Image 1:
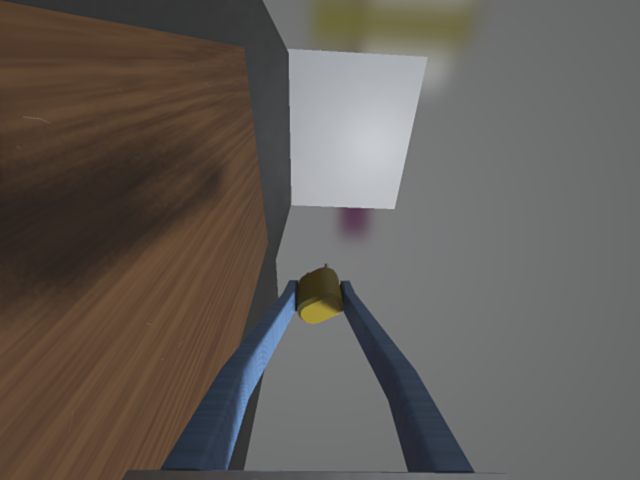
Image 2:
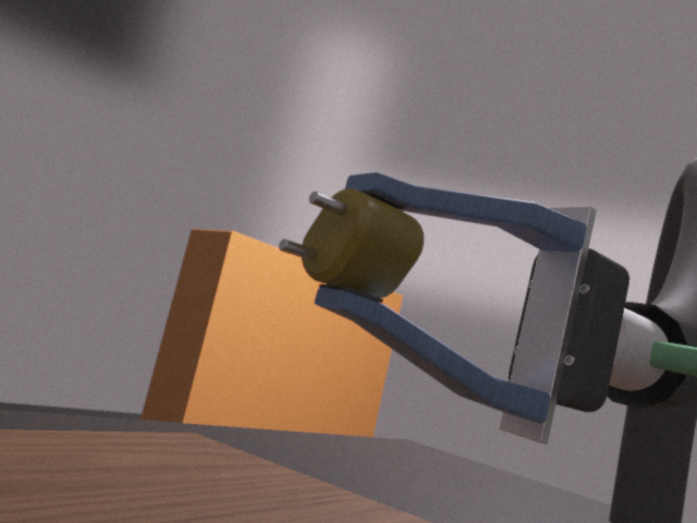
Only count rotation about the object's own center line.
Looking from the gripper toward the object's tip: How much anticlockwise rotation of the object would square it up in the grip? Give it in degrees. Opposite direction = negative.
-29.7
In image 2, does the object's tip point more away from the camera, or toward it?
toward
